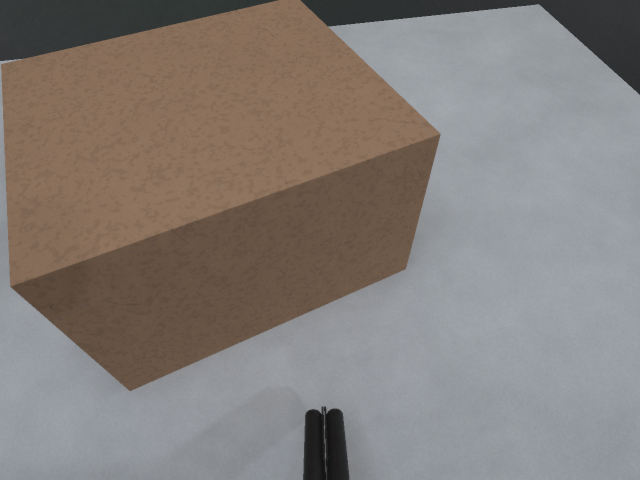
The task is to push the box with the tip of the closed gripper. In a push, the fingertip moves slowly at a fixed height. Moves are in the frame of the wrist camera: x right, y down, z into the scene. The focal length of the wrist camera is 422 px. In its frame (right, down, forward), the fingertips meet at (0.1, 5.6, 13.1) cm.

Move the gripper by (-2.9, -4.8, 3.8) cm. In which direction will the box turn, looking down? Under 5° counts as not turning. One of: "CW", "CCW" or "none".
none
